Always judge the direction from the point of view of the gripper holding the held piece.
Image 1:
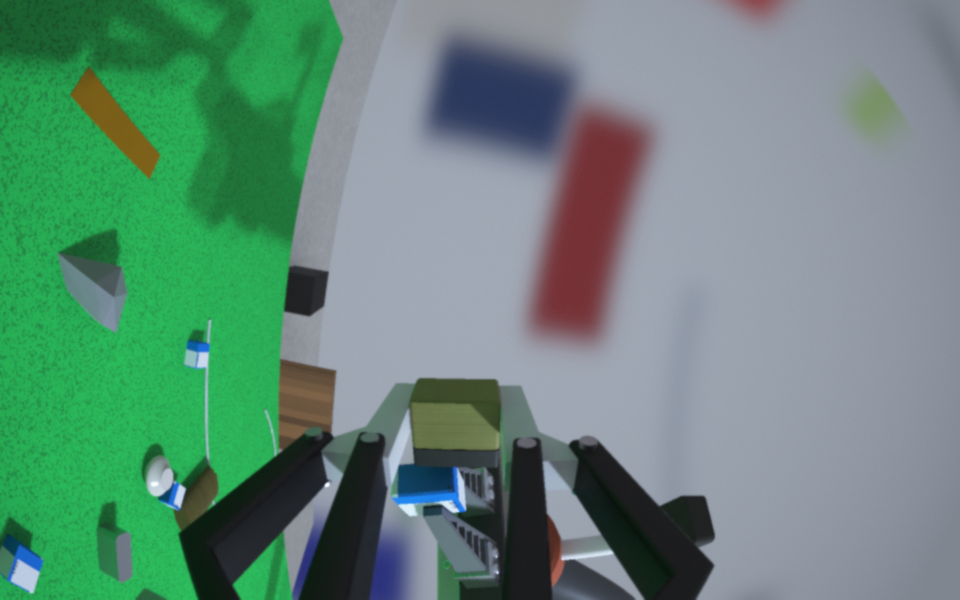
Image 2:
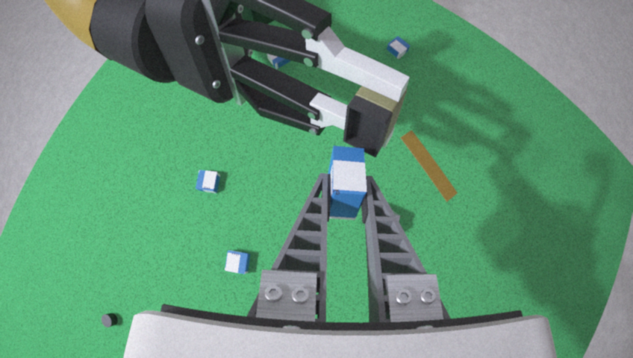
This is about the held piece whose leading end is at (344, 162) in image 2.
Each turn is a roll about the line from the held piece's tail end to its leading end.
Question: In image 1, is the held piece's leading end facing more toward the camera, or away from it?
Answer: Toward
